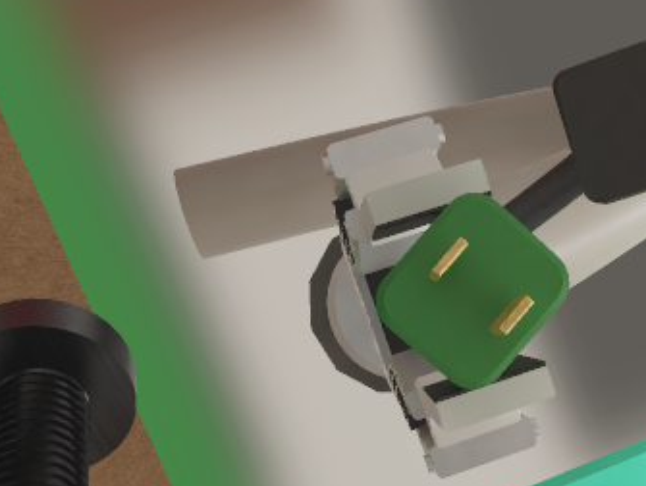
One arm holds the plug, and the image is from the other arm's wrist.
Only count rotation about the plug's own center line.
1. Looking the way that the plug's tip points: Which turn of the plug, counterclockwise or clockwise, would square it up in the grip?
counterclockwise

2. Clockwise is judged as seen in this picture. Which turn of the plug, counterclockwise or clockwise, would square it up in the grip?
clockwise
